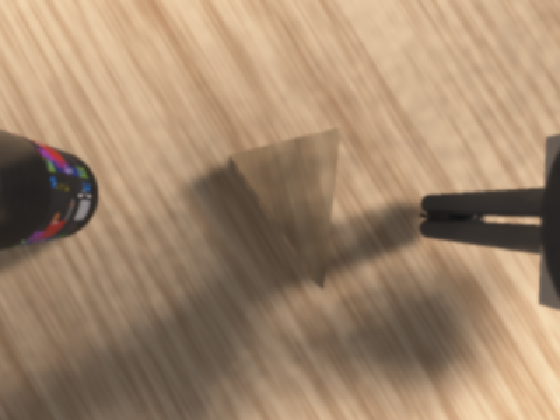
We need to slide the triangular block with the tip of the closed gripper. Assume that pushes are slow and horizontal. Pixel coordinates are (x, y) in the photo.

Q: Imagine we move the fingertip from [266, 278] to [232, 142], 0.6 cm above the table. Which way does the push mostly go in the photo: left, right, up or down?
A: up

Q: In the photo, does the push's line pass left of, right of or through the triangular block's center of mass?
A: Left of it

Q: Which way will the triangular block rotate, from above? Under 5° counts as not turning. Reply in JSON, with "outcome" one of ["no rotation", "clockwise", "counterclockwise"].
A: {"outcome": "clockwise"}
